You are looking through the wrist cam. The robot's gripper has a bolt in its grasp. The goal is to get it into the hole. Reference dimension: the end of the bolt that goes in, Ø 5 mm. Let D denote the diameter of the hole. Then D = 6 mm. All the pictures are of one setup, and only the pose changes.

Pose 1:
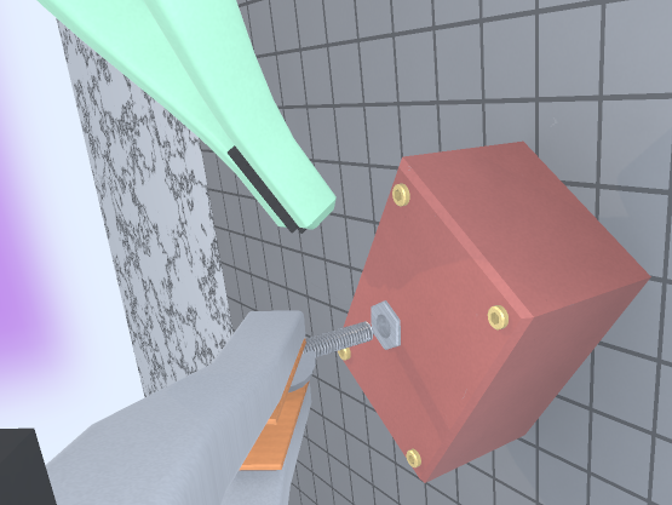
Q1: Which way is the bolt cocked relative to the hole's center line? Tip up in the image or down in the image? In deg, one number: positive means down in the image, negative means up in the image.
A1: 0

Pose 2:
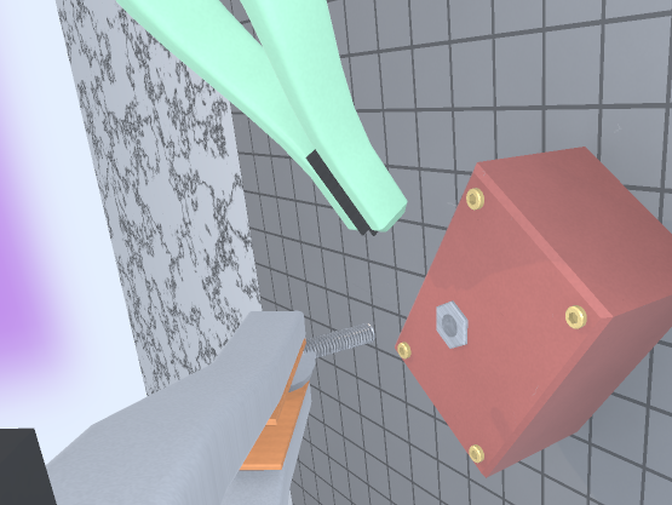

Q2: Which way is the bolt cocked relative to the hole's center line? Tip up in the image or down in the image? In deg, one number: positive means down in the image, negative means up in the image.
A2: 1

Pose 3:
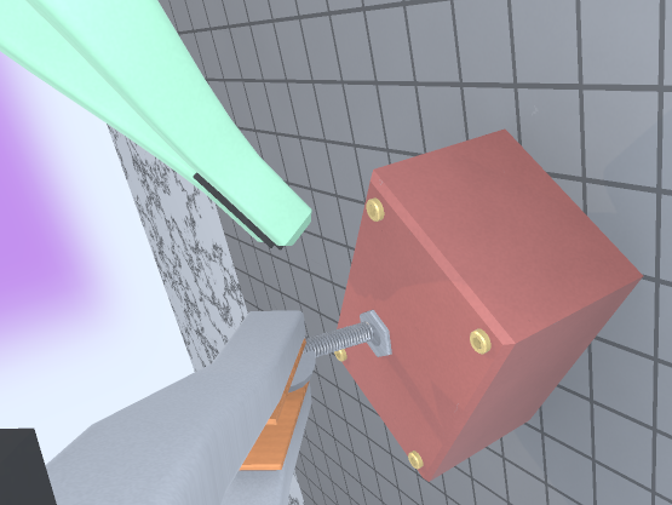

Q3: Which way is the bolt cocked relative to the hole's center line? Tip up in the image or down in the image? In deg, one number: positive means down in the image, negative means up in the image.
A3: 6

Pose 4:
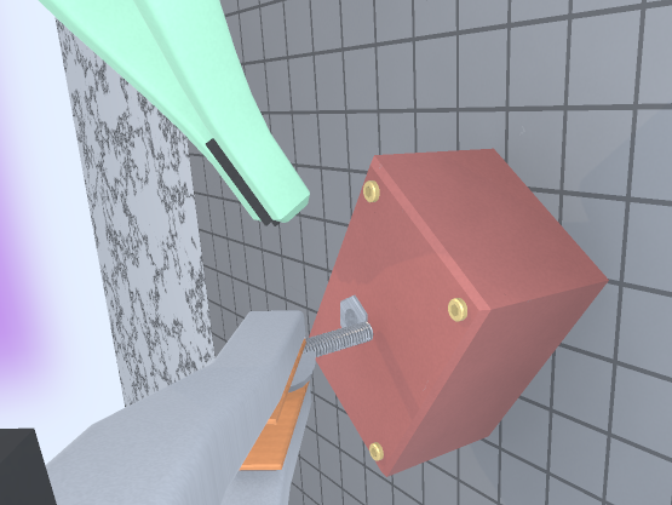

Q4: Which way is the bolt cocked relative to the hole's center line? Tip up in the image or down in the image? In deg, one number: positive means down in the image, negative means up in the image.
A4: -3

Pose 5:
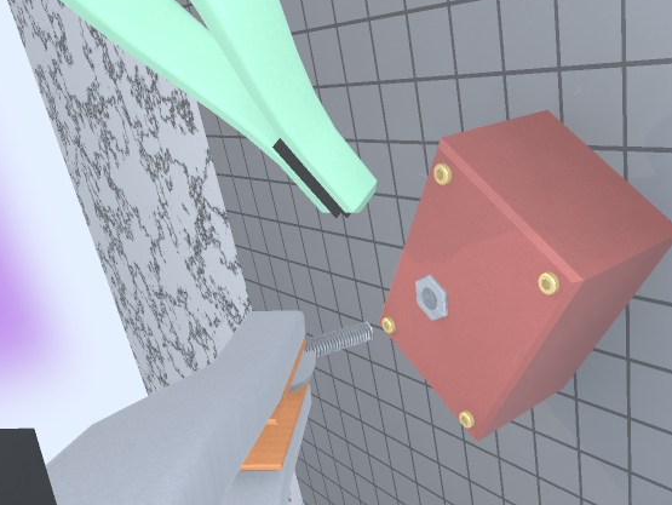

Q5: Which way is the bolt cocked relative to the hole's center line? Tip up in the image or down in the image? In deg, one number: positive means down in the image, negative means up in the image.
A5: 6
